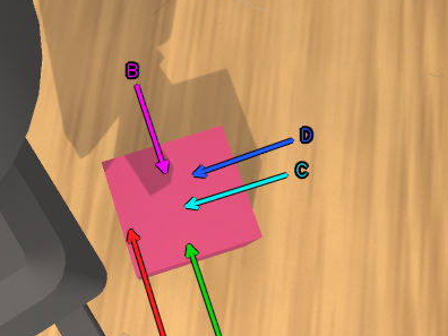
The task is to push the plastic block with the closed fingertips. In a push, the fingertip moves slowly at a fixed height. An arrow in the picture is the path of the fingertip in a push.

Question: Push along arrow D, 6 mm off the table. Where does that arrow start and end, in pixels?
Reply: From (291, 140) to (194, 174)

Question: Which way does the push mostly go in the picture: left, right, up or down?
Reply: left

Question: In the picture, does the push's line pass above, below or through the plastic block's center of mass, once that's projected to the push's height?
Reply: Above it

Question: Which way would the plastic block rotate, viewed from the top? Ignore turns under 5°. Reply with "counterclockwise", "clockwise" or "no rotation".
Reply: counterclockwise
